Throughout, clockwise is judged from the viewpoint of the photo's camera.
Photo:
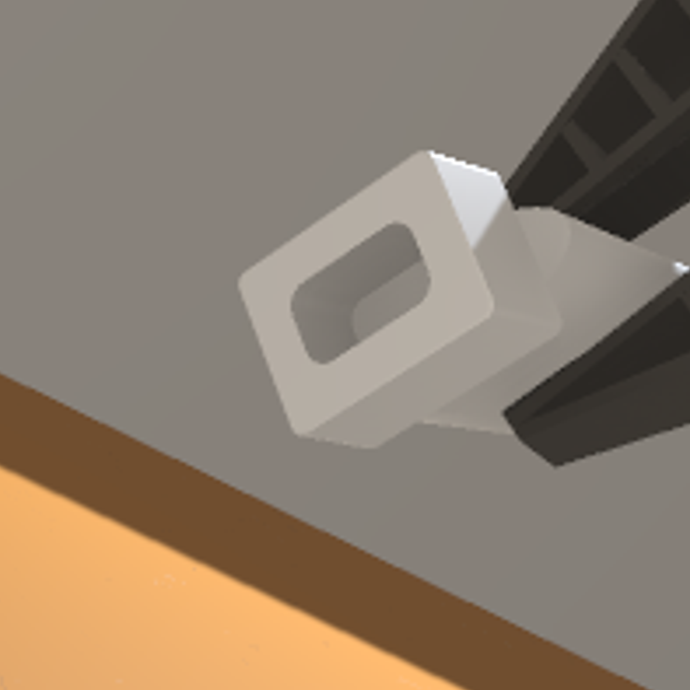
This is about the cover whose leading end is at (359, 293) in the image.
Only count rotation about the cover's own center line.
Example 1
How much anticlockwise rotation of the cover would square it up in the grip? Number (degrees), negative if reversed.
12
